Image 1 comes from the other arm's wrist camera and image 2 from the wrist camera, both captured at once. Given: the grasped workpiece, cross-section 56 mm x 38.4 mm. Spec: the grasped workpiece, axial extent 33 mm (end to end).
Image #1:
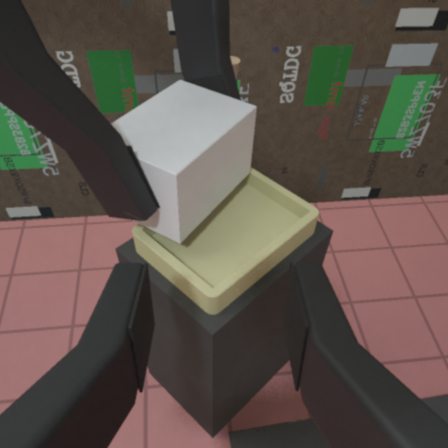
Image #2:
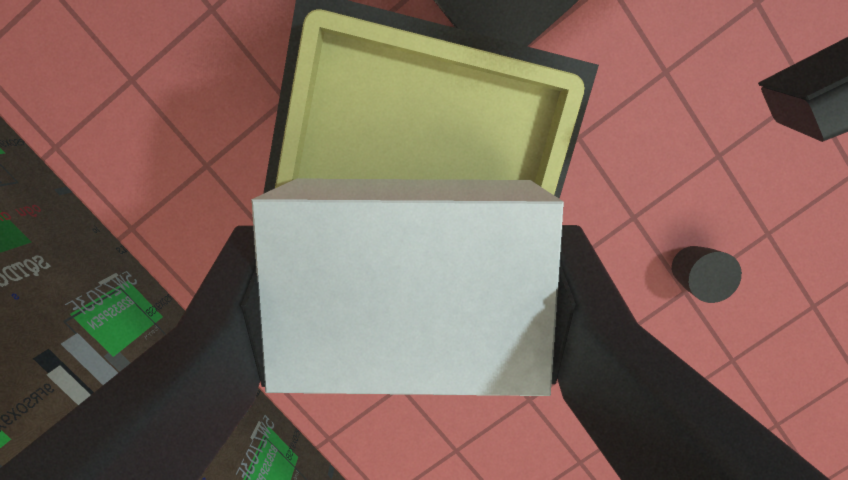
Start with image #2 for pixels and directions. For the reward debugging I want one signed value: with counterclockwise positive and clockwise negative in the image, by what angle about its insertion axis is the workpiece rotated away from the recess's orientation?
13°

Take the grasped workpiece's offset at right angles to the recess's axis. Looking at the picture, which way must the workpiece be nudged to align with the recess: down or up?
Up

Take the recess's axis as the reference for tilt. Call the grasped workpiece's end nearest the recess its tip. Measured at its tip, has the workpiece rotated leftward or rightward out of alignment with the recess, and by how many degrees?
Rightward, 2°

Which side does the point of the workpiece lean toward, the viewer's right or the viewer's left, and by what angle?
The viewer's right, 2°

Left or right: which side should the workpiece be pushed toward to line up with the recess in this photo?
right
